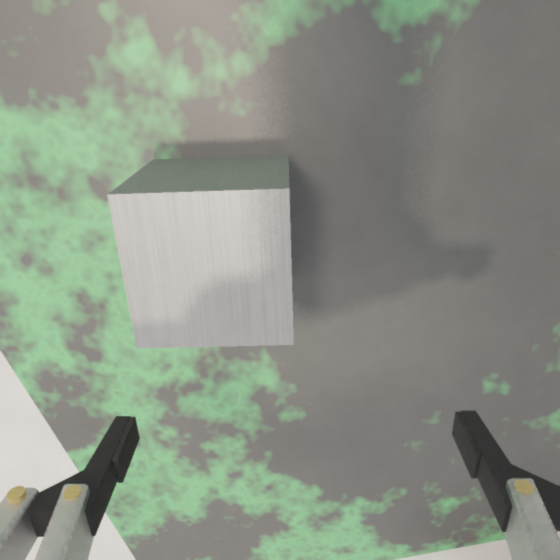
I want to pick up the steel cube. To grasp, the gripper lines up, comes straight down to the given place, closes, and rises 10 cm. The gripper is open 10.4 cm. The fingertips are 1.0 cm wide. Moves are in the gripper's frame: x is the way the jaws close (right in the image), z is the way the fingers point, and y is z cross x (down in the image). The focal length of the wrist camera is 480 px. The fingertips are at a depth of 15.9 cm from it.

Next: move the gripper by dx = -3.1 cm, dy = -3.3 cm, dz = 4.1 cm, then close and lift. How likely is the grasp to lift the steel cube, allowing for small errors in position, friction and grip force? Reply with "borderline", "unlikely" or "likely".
borderline
